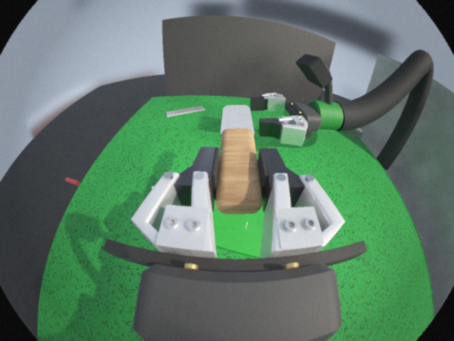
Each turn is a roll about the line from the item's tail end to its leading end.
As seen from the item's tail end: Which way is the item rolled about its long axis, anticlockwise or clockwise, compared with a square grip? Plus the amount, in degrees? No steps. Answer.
anticlockwise, 3°
